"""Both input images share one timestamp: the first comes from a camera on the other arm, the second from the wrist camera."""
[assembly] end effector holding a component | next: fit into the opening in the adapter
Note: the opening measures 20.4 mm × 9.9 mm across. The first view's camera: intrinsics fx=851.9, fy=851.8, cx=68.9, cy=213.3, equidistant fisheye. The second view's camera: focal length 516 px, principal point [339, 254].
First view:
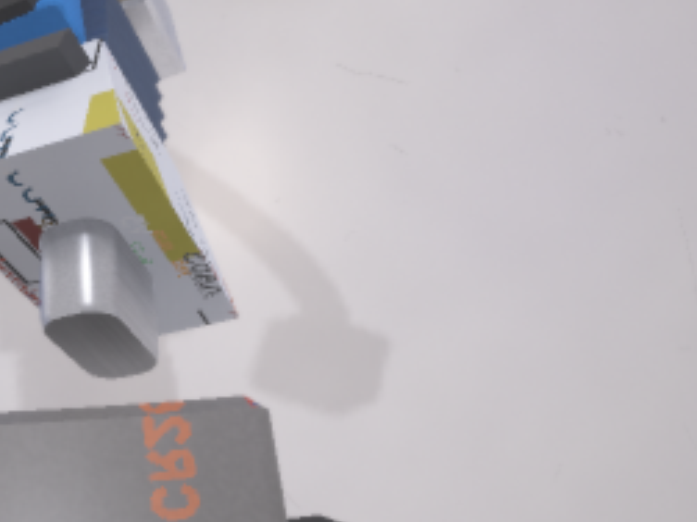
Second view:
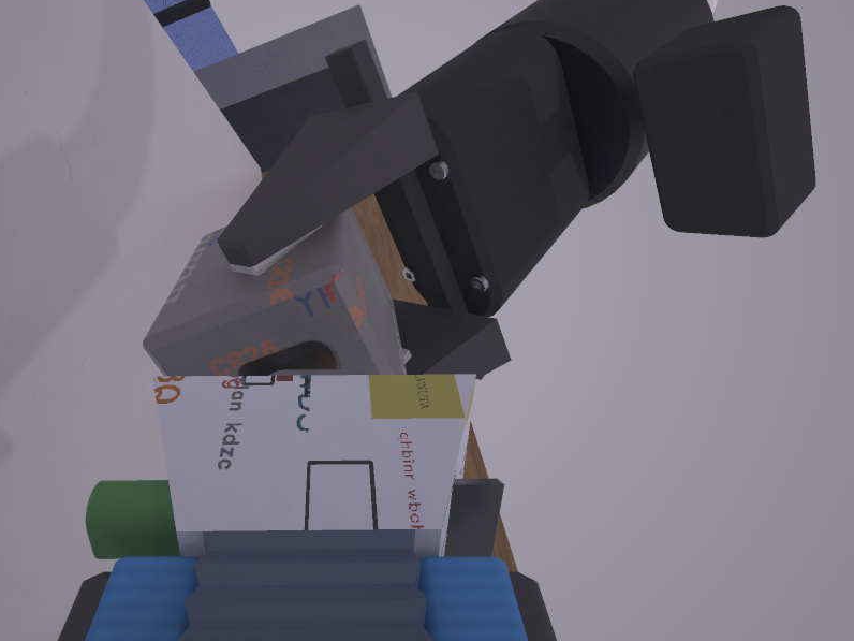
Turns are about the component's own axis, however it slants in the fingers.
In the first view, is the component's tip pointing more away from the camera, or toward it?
toward

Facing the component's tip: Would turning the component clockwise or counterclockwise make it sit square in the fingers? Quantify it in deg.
0°
